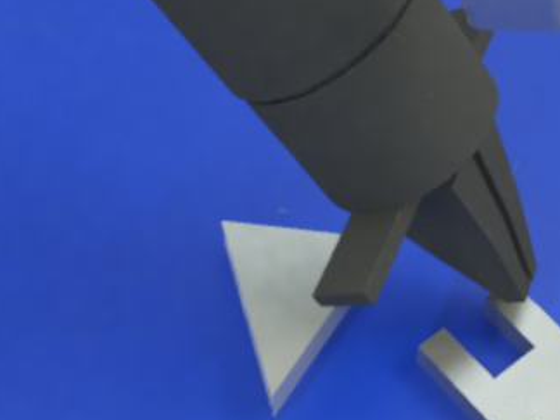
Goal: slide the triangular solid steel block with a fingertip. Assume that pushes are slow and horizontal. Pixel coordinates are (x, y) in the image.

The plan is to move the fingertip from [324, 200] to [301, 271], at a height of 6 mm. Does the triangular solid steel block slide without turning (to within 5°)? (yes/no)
yes
